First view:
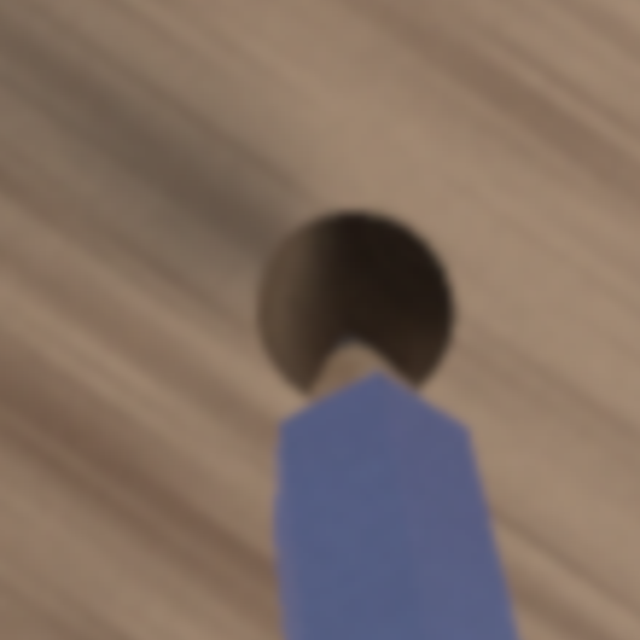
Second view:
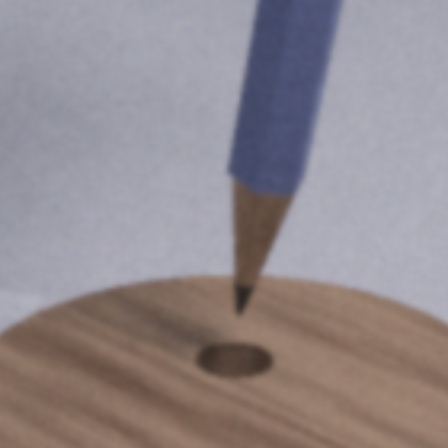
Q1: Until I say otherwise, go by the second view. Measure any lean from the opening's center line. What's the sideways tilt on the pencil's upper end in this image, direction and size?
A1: Right, 10°

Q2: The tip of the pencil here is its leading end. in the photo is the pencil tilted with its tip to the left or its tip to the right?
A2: left

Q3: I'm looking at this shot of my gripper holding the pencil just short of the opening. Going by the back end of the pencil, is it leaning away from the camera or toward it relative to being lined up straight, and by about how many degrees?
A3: Toward the camera, 8°

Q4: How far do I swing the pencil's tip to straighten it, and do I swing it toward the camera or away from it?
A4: 8°, toward the camera

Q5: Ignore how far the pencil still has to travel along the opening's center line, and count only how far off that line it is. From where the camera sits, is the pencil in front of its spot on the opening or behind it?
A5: in front

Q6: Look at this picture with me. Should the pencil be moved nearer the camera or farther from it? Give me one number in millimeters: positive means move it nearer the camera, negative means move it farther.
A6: -0.7 mm

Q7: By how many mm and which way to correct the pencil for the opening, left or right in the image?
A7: 0.7 mm left

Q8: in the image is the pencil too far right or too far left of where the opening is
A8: too far right
